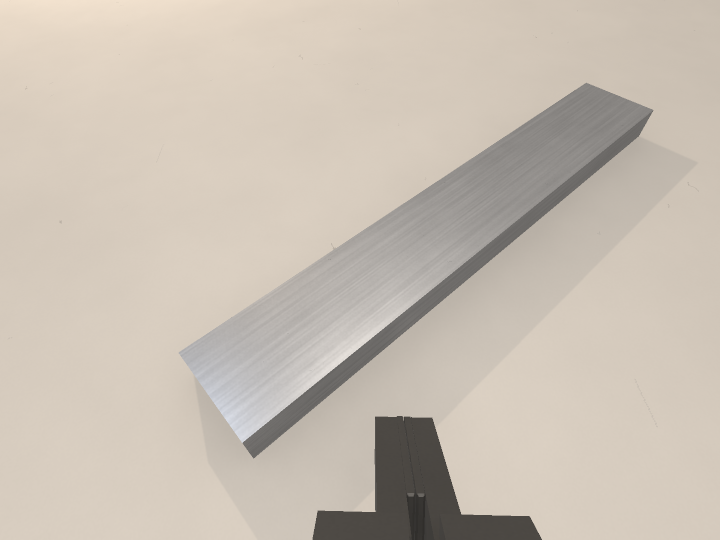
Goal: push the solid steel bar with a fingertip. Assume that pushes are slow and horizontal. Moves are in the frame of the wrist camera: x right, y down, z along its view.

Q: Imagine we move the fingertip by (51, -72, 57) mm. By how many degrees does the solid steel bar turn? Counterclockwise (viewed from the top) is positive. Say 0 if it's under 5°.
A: 0
